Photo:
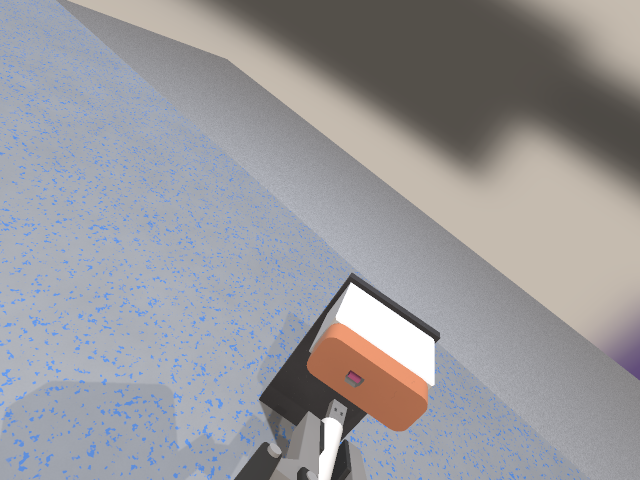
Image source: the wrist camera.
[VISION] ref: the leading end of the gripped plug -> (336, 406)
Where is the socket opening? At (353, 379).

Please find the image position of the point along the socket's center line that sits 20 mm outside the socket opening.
(345, 407)

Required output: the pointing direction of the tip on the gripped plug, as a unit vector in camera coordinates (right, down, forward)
[0.25, -0.37, 0.89]

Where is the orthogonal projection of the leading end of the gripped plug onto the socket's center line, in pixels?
(349, 392)

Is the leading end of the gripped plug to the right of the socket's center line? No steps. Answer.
no

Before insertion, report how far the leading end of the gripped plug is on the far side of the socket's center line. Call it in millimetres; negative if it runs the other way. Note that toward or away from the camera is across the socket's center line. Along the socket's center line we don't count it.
11.2

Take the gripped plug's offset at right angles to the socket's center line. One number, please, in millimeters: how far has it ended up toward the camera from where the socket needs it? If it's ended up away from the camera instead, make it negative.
-11.2 mm

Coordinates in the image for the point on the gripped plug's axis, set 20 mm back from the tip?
(327, 439)

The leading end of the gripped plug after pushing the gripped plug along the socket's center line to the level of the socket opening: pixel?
(341, 393)

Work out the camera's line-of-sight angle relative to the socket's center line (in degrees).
40

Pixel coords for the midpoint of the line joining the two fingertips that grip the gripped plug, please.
(326, 441)

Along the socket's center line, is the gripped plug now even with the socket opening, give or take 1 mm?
no

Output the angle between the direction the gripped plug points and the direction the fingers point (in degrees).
27

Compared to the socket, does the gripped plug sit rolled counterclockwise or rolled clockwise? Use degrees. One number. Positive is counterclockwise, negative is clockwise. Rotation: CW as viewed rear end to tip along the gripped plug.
-3

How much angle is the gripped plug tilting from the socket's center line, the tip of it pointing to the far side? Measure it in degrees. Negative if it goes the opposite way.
-3

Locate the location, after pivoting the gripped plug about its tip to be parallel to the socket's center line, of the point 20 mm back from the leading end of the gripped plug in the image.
(327, 438)
